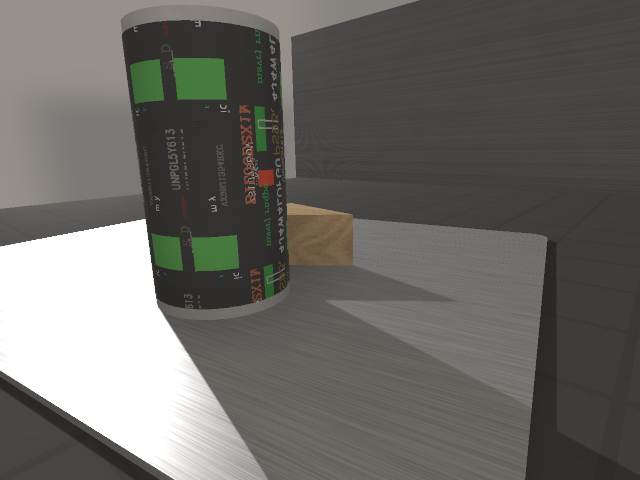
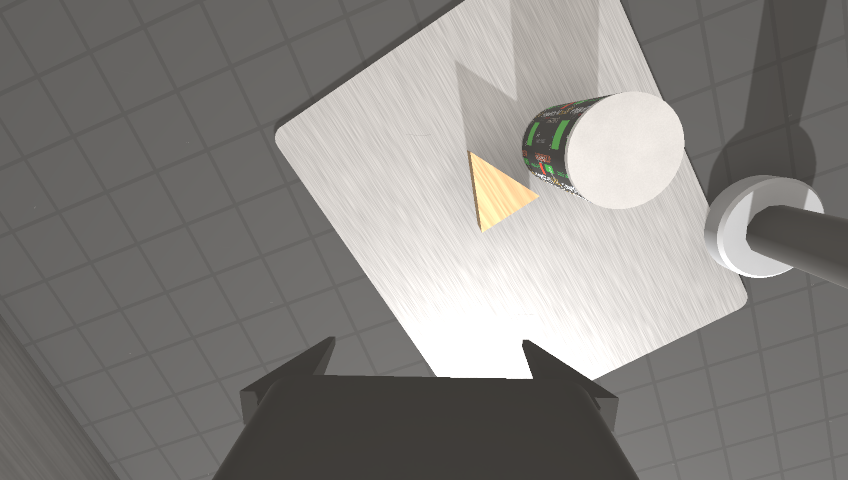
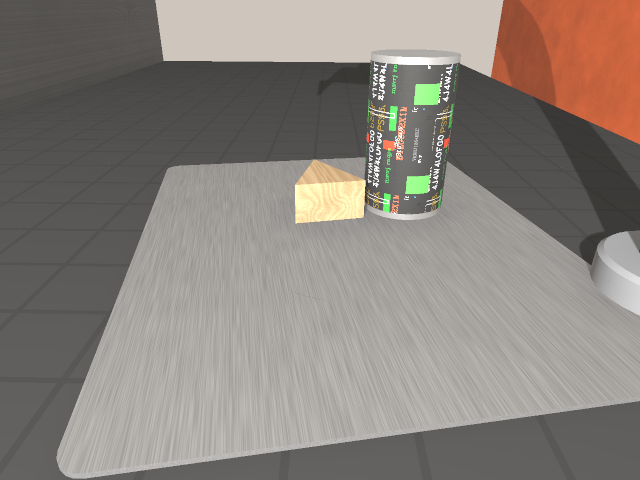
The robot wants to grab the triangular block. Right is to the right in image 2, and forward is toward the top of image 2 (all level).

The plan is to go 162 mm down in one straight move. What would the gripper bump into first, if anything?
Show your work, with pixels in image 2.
Path of the gripper's tip: (428, 341) to (429, 241)
Height above the table: 200 mm to 39 mm
Nothing is in the way.
Answer: Nothing
